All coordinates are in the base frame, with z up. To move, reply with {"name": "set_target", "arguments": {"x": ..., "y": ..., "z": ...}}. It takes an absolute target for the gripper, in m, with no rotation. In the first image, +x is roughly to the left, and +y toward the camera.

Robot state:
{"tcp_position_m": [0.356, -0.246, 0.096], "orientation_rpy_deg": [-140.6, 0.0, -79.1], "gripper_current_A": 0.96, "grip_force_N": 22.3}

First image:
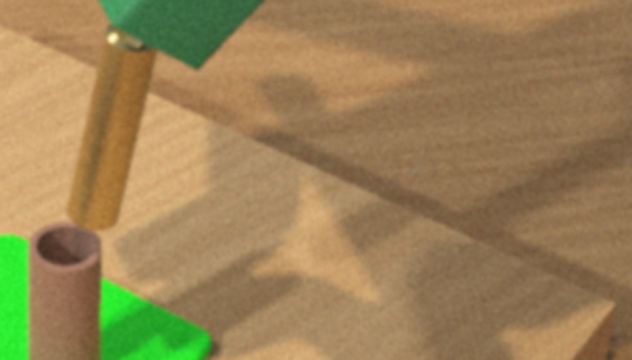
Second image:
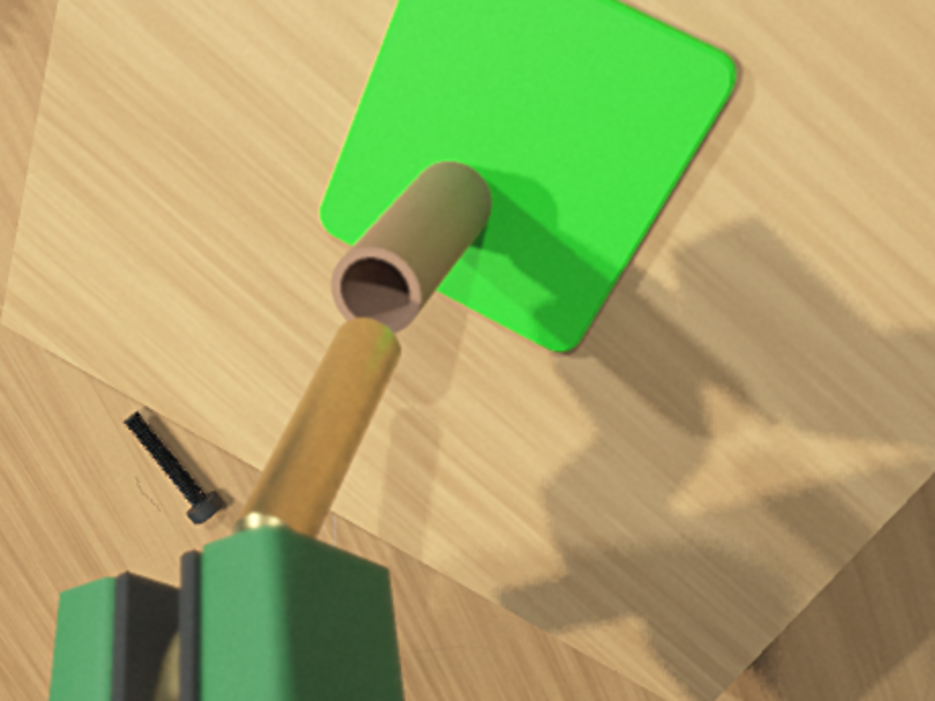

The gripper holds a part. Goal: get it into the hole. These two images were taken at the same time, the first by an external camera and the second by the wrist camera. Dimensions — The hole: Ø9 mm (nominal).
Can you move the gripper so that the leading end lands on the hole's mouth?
{"name": "set_target", "arguments": {"x": 0.360, "y": -0.246, "z": 0.091}}
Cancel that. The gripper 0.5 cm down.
{"name": "set_target", "arguments": {"x": 0.356, "y": -0.246, "z": 0.091}}
